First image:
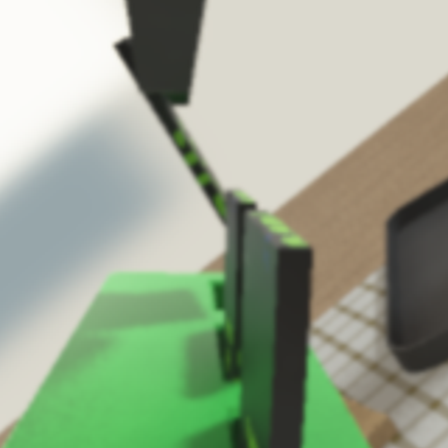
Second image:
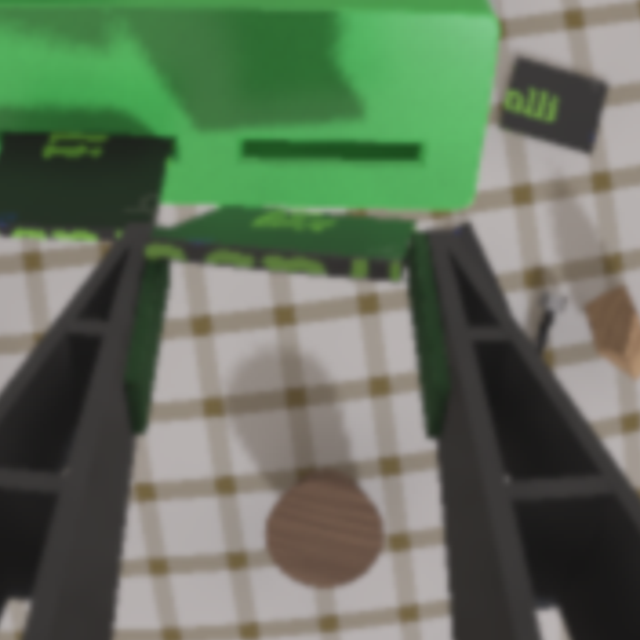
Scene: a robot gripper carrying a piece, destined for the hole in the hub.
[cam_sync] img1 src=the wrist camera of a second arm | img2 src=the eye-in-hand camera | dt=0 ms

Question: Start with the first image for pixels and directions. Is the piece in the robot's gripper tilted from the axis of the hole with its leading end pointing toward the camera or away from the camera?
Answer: away
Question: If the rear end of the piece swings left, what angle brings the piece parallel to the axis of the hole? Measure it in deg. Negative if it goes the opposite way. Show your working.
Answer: Leading end at (223, 205)
30 mm back along its center line: (127, 49)
If it were straight, that would be at (225, 25)
The difference has a component of 95.4 px left
At about 6.23 px/mm, that's 95.4 / 6.23 = 15.3 mm
Its rear end leans asin(15.3 / 30) = 31° that way, so its leading end points right
=> -31
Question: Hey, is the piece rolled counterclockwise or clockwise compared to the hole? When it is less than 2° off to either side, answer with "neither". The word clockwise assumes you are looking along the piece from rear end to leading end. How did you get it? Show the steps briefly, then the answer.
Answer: Across its leading end, its midline runs from (217, 208) to (228, 202)
Matched to the hole, that would run from (217, 208) to (228, 202)
So it's rolled about 0°
=> neither
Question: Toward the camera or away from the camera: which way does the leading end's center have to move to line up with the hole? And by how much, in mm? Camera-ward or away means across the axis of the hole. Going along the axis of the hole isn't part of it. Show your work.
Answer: The first image: leading end at (223, 205), hole at (223, 293)
The second image: leading end at (319, 220), hole at (331, 153)
Let g be the gap along the axis, d the offset away from the first image's camera, and s the offset to the right in the first image
s ≈ -0.3 mm
In the first image it looks 14.6 mm out along the axis: 0.98 g + 0.2 d = 14.6
In the second image it looks -1.9 mm across the axis (right is positive): 0.99 d - 0.13 s = -1.9
Solving: g = 15.3 mm, d = -2.0 mm
=> away, 2.0 mm
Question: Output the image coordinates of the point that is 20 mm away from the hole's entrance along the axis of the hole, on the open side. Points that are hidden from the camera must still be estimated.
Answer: (225, 176)
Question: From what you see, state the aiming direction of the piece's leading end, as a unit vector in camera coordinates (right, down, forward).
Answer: [0.51, 0.78, 0.36]
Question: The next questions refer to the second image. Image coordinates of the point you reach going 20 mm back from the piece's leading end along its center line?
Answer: (292, 242)
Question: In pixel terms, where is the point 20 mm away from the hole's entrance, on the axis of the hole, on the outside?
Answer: (336, 247)
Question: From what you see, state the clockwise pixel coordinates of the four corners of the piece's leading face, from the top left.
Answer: (226, 203), (416, 219), (415, 236), (225, 220)
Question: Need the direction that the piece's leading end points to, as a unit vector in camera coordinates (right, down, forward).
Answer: [0.17, 0.02, 0.98]
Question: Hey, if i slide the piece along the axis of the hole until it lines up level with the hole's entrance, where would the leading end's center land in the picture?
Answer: (317, 150)
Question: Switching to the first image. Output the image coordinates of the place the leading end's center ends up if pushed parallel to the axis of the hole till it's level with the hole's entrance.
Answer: (221, 295)
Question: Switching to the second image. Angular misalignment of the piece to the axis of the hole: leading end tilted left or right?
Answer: right
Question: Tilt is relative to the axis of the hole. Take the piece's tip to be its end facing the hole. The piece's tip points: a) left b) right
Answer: b
